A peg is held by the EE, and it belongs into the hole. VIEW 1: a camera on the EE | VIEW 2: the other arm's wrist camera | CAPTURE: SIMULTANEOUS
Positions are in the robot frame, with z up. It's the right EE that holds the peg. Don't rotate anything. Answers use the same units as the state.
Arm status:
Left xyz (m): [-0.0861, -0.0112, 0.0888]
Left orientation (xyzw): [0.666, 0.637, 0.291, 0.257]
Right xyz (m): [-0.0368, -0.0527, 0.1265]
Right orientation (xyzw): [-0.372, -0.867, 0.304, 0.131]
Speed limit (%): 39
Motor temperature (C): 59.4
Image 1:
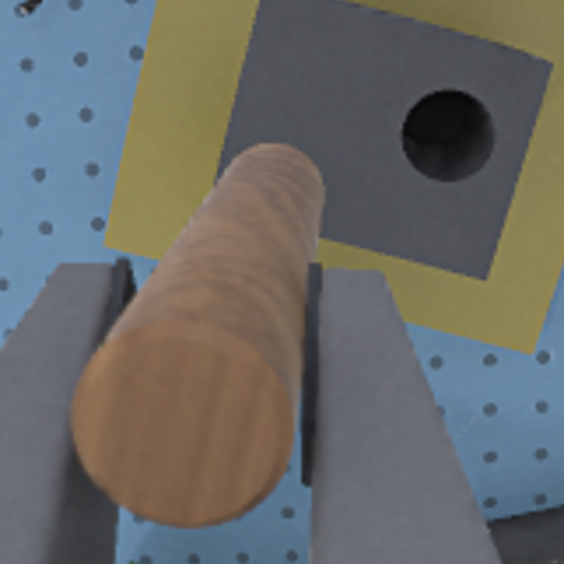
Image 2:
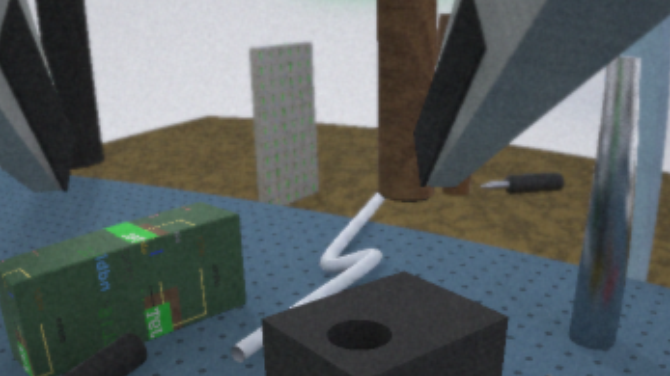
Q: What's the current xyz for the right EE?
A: [-0.0368, -0.0527, 0.1265]

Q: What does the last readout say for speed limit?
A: 39%

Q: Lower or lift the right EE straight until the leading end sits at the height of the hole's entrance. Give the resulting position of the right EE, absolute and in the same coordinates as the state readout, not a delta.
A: [-0.0368, -0.0527, 0.0993]

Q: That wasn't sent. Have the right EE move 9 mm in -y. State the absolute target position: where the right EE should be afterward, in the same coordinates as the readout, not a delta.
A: [-0.0368, -0.0617, 0.1265]
